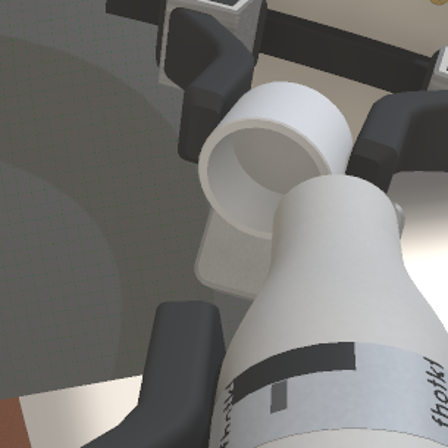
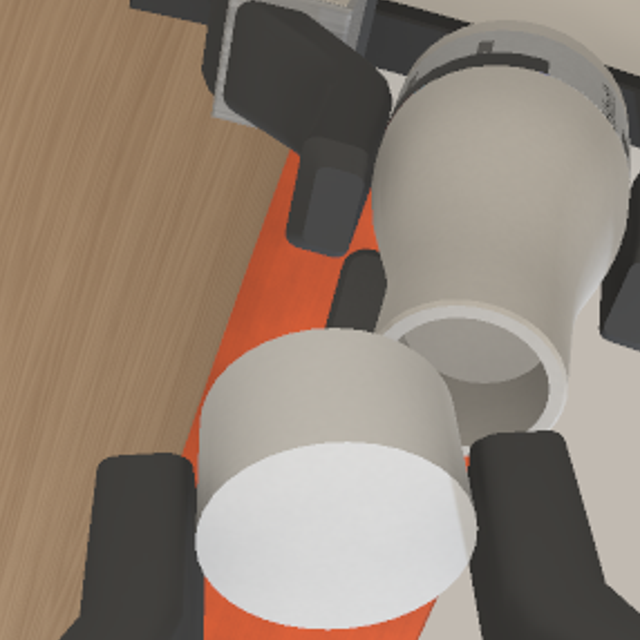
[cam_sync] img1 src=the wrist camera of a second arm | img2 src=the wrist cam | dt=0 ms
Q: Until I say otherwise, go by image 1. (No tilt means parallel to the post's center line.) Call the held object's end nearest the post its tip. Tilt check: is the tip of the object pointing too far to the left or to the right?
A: left
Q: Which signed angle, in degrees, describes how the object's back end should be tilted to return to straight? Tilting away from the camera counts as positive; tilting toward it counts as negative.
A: -3°
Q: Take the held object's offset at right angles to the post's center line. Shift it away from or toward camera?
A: Away
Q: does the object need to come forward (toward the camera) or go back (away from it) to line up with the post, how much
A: back, 3 mm
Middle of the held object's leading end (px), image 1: [263, 182]
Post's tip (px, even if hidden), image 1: [334, 224]
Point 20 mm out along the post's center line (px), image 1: [332, 157]
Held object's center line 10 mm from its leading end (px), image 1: [281, 154]
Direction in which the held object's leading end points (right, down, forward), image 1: [-0.25, 0.63, -0.73]
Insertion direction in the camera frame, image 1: [0.01, 0.69, -0.72]
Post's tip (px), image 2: [465, 385]
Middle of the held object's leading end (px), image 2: [327, 427]
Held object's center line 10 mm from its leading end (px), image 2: [333, 503]
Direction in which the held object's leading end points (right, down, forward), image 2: [-0.04, -0.72, 0.69]
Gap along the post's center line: 8 mm
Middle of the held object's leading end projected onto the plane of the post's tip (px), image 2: [344, 374]
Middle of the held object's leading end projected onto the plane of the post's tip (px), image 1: [261, 210]
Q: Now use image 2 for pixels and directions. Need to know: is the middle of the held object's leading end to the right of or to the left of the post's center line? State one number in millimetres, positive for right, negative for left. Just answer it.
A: -12
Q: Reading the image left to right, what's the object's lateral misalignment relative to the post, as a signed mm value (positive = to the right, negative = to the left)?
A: -12 mm
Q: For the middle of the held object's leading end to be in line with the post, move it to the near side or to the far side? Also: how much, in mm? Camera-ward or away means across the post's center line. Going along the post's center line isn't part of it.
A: Near side, 3 mm
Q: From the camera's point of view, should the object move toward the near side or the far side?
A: Toward the near side.
